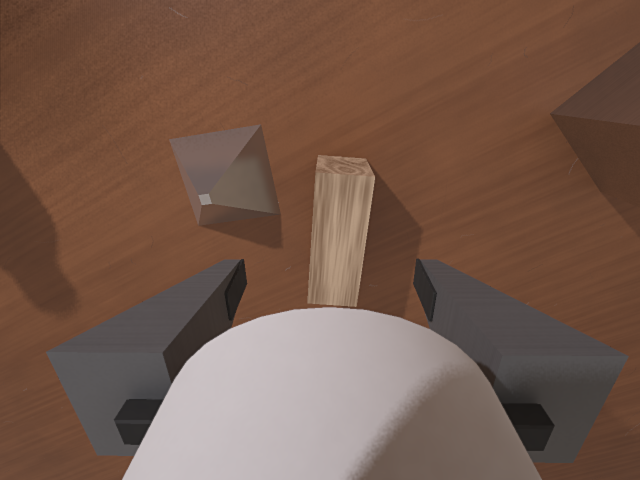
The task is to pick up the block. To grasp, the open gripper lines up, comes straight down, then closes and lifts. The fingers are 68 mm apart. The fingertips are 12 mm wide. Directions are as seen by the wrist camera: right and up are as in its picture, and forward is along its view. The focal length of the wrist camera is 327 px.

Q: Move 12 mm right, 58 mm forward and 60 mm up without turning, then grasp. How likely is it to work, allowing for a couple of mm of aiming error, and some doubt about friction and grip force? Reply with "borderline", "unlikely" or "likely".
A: likely

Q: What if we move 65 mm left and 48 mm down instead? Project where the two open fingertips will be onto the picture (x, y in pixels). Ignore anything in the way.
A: [85, 389] and [252, 391]

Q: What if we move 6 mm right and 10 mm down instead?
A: [260, 296] and [429, 297]
